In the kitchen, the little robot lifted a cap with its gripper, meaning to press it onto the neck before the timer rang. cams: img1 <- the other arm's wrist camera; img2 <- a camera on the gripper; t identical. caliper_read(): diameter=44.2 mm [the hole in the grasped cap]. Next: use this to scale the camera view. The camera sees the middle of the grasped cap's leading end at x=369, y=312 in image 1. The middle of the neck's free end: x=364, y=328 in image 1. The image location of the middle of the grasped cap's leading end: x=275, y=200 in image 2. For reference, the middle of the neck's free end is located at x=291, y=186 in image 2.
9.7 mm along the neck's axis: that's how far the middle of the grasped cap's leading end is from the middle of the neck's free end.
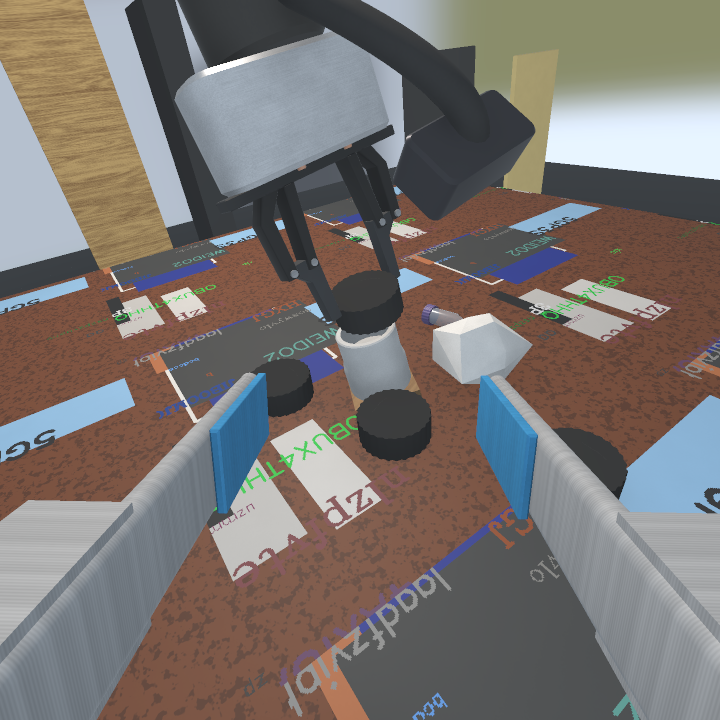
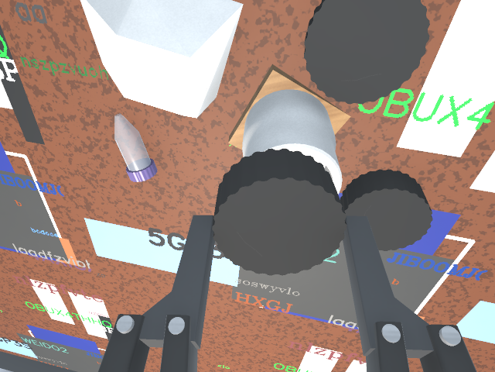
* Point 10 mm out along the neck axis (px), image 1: x=361, y=316
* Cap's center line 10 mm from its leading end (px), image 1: x=366, y=300
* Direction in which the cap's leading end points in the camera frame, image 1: [0.24, 0.72, 0.65]
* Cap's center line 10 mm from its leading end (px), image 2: x=277, y=216
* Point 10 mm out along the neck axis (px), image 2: x=292, y=202
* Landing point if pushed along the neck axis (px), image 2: x=275, y=184
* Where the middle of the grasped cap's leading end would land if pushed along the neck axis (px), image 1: x=372, y=324
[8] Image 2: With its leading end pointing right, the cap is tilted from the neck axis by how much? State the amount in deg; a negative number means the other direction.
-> -3.2
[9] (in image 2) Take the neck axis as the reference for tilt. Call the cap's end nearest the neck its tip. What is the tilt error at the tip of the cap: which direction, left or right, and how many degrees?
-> Left, 3.2°
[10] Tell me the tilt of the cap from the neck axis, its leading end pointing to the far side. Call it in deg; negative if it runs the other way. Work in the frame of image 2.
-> 4.8
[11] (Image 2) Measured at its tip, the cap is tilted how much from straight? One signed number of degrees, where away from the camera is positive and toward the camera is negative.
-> +4.8°
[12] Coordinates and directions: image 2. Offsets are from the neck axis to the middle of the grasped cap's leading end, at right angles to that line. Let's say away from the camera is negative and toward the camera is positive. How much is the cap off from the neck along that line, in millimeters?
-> +1.7 mm
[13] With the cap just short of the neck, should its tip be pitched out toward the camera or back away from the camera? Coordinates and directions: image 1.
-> Out toward the camera
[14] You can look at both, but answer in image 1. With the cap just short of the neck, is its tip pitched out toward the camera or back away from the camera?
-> Back away from the camera
